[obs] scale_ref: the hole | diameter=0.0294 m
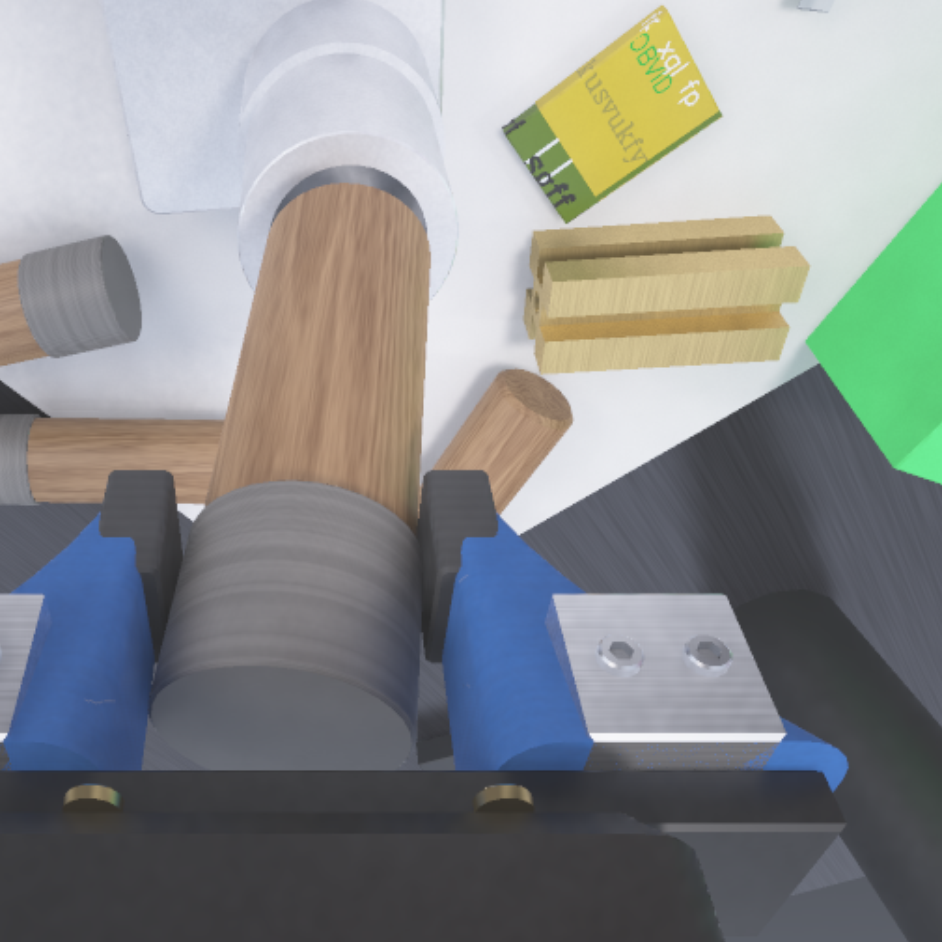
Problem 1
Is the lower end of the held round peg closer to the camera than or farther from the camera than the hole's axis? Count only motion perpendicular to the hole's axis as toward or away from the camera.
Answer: Closer
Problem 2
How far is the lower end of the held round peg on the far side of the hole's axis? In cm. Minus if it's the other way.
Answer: -0.41
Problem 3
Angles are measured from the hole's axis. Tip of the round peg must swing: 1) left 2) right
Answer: 1
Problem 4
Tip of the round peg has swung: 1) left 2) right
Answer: 2
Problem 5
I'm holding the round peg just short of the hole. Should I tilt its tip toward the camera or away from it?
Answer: Away from the camera.
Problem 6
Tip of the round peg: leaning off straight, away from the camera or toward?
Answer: Toward
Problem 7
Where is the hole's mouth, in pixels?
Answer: [347, 243]
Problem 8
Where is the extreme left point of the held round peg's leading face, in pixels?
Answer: [279, 253]
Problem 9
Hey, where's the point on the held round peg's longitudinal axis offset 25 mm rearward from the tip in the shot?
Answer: [335, 345]
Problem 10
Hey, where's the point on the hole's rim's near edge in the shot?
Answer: [341, 165]
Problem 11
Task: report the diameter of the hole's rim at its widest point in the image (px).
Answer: 159
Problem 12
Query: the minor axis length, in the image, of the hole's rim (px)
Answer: 147
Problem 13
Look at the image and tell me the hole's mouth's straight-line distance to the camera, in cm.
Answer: 18.3 cm
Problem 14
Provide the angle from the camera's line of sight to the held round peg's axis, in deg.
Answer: 35
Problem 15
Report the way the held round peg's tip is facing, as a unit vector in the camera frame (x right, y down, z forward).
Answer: [0.12, -0.78, 0.62]
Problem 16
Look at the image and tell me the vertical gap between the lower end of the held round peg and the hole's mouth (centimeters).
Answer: 1.11
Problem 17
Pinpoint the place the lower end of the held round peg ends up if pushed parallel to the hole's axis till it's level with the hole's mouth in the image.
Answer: [346, 222]
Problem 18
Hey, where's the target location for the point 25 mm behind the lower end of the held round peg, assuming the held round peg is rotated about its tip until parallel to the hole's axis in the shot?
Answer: [354, 329]
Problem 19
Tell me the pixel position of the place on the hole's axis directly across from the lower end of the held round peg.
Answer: [350, 273]
